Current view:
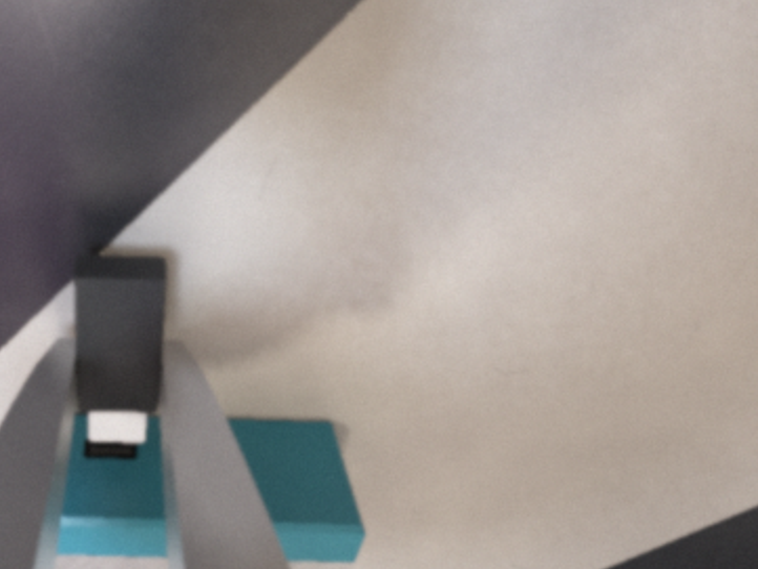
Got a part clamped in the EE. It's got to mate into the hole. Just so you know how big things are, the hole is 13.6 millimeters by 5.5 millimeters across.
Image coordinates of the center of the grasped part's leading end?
(117, 432)
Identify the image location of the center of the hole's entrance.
(110, 448)
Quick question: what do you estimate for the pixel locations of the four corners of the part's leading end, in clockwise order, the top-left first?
(90, 423), (144, 424), (144, 442), (89, 441)
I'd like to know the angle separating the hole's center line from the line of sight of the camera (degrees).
34
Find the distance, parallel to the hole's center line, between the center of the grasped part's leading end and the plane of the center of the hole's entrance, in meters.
0.010 m
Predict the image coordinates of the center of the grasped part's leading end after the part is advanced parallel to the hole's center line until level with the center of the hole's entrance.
(116, 458)
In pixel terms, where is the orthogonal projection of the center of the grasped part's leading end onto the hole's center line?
(111, 423)
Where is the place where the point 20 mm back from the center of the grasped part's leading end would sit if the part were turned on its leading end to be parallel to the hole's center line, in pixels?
(118, 375)
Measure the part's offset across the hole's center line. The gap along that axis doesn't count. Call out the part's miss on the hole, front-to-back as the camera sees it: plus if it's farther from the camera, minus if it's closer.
-3 mm
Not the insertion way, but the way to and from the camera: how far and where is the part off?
3 mm too close to the camera
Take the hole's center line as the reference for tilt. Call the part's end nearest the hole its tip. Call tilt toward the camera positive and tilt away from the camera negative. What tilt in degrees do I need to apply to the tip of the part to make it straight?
-3°
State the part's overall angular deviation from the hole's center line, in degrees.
3
